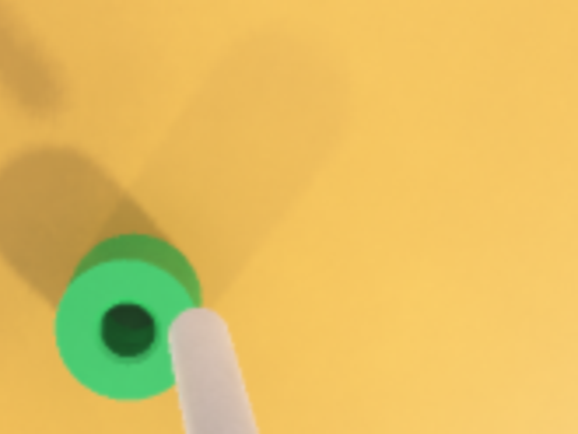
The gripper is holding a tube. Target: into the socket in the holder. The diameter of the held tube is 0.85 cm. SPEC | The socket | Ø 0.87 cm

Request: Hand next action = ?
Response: Tilt the tube's tail end 5° to the left and 4° toward the top of the picture, pivoting on its tip. Move the tube 12 mm to the left and 5 mm toward the bottom of the picture. Then slide it straight in.
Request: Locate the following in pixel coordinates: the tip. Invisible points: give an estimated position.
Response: (198,337)
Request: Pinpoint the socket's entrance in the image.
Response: (127,331)
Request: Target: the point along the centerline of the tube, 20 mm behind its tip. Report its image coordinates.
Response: (209,383)
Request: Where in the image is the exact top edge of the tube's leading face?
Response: (198,307)
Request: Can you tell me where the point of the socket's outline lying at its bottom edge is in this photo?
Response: (128,358)
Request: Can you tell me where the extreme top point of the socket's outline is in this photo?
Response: (126,303)
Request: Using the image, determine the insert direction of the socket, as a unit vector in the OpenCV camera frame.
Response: [-0.05, -0.33, 0.94]
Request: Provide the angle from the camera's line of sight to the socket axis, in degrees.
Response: 14
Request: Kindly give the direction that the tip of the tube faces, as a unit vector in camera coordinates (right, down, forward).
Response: [-0.14, -0.39, 0.91]
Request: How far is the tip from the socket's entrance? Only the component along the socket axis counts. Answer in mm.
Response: Can't tell exactly from nearly end-on: about 4 to 31 mm. A side view would settle it.
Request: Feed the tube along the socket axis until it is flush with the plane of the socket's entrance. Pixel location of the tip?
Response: (201,301)
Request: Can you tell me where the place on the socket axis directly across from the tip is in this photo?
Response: (117,370)
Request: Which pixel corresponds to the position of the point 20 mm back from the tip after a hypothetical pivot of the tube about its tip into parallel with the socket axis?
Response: (195,373)
